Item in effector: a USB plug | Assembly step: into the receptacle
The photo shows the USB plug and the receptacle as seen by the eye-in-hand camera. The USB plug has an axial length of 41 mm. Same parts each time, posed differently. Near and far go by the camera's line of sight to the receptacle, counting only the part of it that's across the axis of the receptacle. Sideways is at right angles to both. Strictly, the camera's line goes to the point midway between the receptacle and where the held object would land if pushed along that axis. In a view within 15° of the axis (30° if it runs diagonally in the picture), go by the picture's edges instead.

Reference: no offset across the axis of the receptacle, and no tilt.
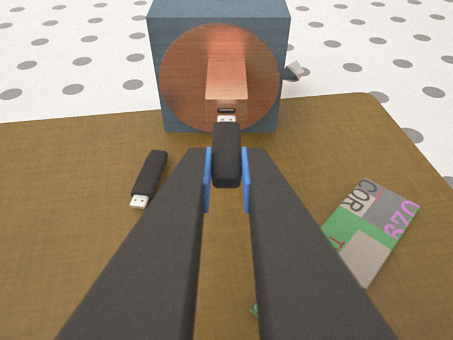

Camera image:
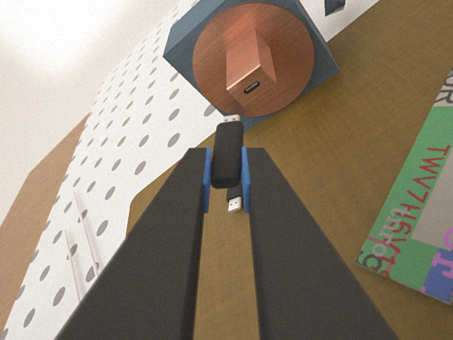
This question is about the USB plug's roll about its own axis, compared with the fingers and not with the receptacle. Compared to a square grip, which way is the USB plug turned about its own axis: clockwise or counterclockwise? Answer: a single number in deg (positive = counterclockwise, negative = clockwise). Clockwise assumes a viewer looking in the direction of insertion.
13

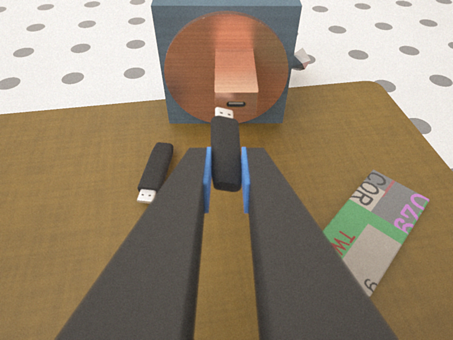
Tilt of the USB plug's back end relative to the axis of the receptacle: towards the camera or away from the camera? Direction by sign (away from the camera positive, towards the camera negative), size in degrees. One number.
6
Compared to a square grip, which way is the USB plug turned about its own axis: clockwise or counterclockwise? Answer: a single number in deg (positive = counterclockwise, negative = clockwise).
-19

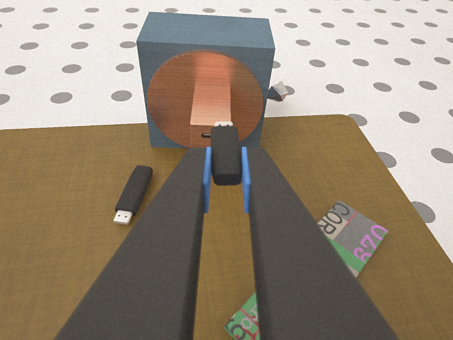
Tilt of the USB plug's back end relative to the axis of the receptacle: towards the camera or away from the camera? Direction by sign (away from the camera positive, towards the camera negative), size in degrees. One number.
-7
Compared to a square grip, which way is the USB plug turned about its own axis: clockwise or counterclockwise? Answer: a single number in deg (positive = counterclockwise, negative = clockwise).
0

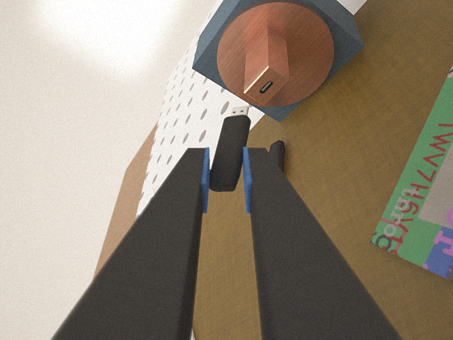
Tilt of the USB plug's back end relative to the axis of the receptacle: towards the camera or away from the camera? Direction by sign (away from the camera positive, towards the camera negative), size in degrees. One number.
8
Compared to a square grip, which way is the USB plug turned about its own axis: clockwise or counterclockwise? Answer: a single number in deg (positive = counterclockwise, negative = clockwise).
23

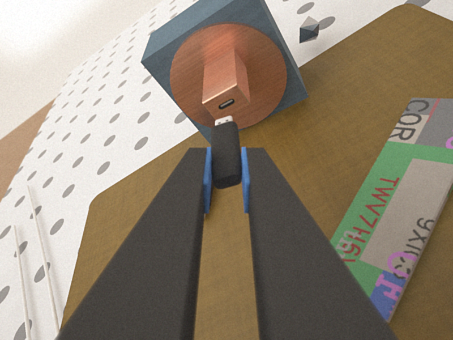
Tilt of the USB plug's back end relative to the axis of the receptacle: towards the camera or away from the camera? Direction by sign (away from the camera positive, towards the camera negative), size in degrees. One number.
-1
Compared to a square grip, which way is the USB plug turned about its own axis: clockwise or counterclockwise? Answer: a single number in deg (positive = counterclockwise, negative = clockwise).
20

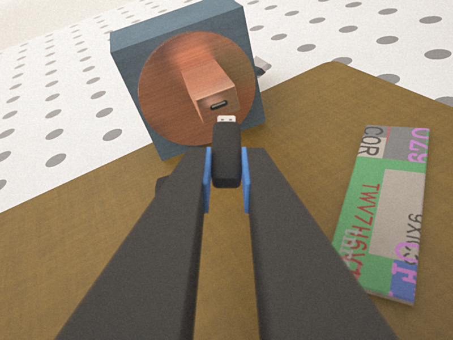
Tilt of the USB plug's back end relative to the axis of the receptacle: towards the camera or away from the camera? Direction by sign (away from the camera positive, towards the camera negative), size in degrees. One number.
0
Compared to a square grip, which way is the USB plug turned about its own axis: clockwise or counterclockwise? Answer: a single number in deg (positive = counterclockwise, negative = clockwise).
0

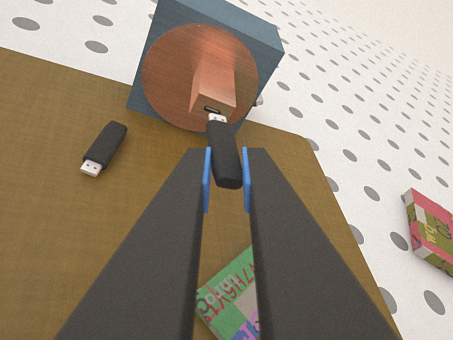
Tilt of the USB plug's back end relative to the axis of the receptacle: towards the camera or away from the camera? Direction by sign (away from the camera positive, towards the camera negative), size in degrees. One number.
3
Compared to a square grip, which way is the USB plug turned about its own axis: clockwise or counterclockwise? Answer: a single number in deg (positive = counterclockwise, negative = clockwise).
-23
